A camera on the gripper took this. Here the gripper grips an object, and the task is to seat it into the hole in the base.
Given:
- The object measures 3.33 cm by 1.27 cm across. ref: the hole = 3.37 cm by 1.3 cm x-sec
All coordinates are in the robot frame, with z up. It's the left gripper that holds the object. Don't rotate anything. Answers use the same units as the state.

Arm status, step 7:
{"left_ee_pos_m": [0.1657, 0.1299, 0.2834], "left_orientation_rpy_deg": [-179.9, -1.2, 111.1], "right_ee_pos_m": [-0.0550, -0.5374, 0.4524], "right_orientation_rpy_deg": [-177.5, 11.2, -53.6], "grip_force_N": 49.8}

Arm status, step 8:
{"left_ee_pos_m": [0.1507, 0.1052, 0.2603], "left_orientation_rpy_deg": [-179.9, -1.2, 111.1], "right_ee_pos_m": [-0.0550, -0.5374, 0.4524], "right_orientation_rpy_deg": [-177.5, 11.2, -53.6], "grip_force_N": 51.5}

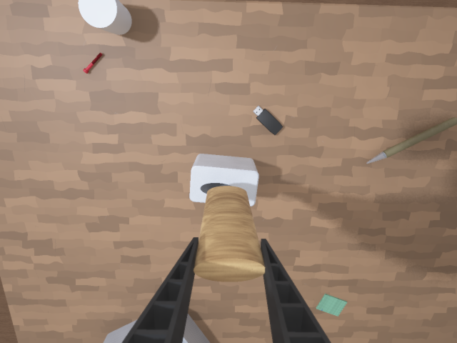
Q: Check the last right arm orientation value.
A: [-177.5, 11.2, -53.6]
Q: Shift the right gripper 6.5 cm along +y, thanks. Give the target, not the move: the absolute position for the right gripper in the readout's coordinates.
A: [-0.0550, -0.4724, 0.4524]
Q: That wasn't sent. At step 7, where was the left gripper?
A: [0.1657, 0.1299, 0.2834]
